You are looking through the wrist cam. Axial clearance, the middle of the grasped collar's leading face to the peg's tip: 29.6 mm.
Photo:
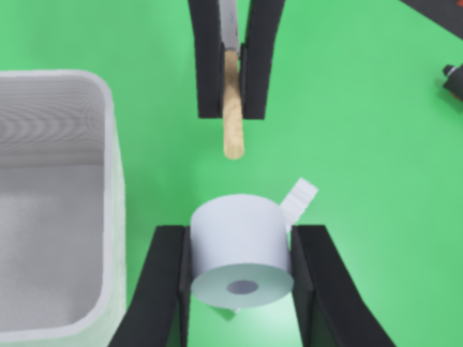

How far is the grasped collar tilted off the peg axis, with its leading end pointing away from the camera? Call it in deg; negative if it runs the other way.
-7

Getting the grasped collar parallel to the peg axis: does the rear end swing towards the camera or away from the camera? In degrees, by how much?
7° towards

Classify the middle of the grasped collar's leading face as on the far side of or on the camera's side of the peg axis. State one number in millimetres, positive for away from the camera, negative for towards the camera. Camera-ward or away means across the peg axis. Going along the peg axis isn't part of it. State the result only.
-3

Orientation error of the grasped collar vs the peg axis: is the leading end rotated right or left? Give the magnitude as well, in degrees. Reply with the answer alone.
1° left

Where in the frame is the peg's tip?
(234, 152)

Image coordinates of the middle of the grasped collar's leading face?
(237, 220)

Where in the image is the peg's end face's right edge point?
(243, 151)

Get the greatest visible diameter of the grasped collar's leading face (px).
94

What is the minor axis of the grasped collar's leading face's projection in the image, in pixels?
50

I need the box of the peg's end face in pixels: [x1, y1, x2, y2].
[224, 145, 243, 159]

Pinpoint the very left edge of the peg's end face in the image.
(224, 152)

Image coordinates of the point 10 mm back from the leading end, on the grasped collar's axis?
(240, 255)

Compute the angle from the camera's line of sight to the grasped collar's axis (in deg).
58

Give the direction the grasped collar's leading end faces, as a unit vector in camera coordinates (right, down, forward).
[-0.03, -0.74, 0.67]

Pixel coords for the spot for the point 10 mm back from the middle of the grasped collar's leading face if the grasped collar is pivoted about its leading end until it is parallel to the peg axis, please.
(239, 252)

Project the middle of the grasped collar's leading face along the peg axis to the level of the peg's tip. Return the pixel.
(234, 144)
